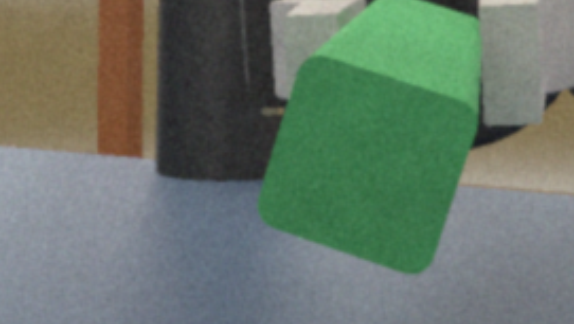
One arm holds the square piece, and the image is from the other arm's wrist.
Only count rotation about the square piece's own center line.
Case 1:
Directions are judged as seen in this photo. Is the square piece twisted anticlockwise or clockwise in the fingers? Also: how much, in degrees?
21° clockwise
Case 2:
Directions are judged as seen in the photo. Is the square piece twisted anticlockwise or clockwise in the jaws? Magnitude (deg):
21° clockwise
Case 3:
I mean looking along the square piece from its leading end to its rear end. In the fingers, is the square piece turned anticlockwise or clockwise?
Clockwise
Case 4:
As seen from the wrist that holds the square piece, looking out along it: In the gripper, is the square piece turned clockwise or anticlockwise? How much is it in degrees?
21° anticlockwise
